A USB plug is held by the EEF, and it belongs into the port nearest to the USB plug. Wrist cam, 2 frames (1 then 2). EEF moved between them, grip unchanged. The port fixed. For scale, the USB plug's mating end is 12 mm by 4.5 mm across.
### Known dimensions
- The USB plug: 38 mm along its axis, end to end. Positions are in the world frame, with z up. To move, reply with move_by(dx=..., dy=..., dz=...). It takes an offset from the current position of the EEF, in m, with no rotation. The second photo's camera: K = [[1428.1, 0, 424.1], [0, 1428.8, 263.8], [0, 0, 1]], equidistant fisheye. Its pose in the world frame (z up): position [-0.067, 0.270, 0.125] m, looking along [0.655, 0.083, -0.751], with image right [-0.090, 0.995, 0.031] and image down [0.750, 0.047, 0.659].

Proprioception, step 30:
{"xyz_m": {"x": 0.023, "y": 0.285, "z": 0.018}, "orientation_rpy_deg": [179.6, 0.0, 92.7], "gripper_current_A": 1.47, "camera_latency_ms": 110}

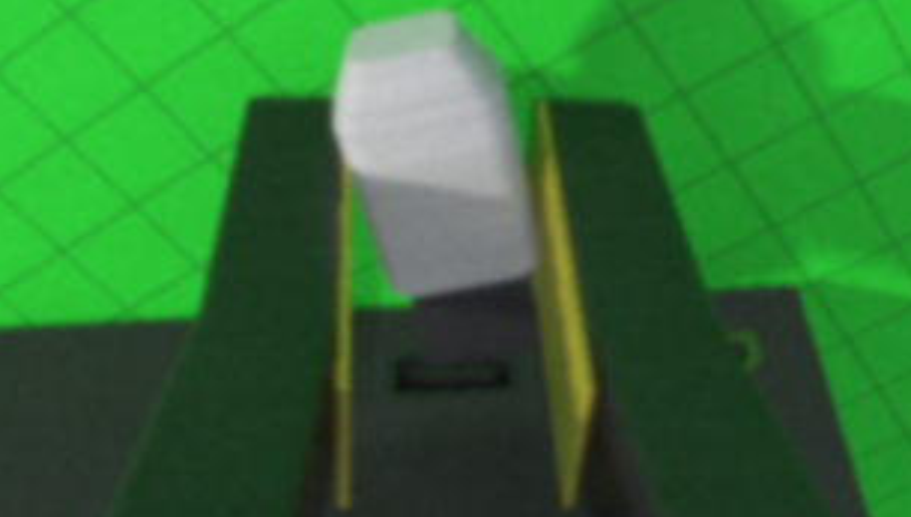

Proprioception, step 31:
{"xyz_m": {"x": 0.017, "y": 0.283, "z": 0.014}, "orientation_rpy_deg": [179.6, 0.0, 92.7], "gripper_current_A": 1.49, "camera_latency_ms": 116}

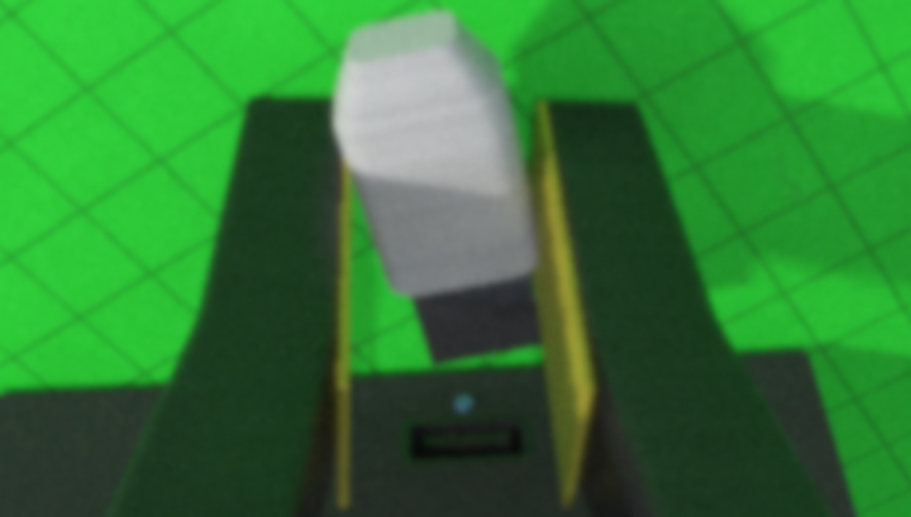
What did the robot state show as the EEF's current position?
{"x": 0.017, "y": 0.283, "z": 0.014}
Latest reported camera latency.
116 ms
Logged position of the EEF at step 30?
{"x": 0.023, "y": 0.285, "z": 0.018}
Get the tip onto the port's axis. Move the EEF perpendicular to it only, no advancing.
move_by(dx=0.000, dy=-0.003, dz=-0.001)
